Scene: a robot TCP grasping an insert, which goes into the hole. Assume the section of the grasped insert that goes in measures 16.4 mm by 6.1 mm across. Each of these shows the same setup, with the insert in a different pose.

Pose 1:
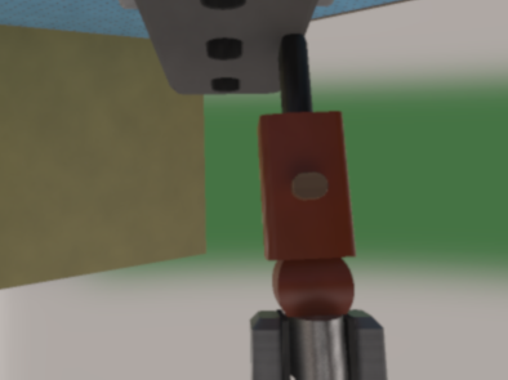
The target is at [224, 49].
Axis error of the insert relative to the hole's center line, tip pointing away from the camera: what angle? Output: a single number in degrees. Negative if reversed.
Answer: 0.9
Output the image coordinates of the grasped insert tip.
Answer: [291, 43]
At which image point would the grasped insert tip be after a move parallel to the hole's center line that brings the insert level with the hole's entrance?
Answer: [291, 41]
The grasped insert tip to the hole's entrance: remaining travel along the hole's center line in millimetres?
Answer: 0.3 mm

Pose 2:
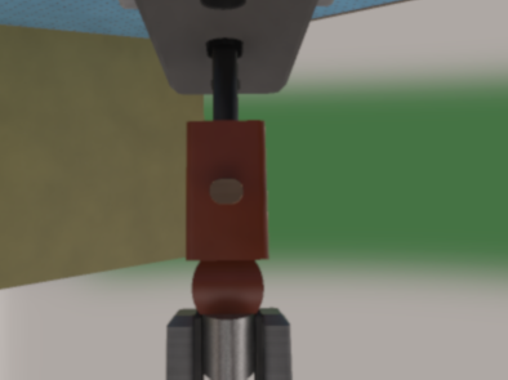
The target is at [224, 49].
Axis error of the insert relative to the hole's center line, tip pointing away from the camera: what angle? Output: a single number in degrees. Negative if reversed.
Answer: -0.1
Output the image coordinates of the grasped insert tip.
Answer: [224, 52]
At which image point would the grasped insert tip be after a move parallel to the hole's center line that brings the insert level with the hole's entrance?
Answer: [224, 50]
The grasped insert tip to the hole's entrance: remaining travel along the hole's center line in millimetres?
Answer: 0.5 mm

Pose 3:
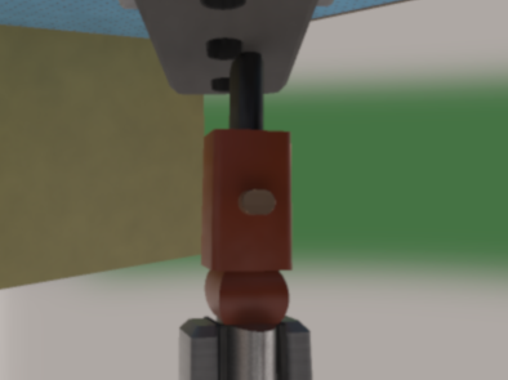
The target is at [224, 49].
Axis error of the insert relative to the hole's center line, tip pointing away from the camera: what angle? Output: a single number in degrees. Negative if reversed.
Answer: -1.6
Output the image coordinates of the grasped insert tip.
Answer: [246, 58]
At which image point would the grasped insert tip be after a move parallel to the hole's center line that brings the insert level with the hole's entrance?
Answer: [245, 49]
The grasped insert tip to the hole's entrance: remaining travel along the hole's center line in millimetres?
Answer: 2.5 mm

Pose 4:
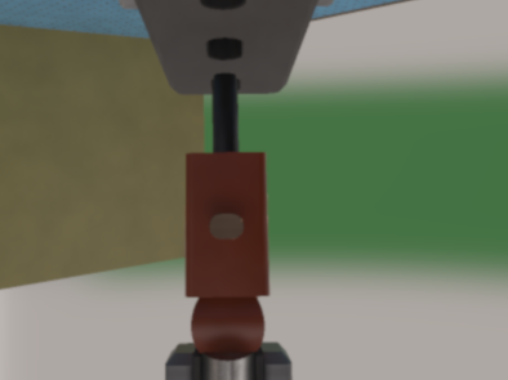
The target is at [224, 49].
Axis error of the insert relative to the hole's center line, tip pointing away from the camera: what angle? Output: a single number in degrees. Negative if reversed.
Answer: 0.0
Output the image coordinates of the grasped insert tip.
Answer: [225, 80]
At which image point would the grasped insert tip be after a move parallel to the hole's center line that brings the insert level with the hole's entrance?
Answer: [224, 49]
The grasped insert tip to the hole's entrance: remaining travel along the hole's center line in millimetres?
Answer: 7.8 mm

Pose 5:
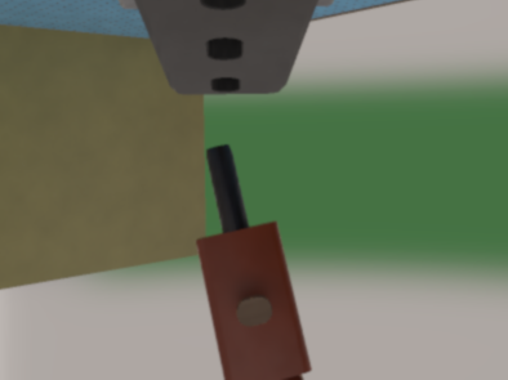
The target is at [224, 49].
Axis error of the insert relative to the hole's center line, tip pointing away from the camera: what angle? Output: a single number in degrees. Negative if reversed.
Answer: -0.9
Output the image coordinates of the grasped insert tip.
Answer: [218, 149]
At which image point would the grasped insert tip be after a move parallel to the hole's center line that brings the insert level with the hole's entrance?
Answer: [217, 48]
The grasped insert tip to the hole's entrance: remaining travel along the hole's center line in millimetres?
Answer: 25.1 mm

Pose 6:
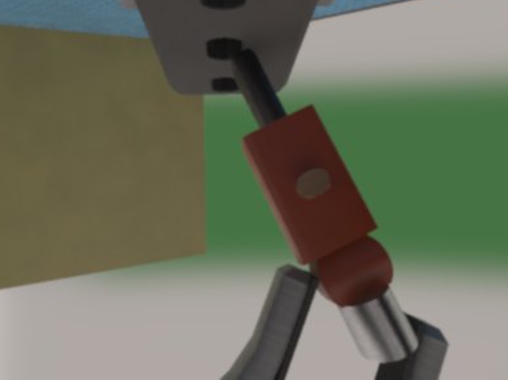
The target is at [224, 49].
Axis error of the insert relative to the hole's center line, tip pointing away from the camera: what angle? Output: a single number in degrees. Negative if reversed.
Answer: 1.7
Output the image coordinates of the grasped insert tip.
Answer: [241, 59]
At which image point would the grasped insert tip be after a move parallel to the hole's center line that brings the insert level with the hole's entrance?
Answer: [241, 49]
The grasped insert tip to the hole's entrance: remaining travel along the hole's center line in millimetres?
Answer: 2.7 mm
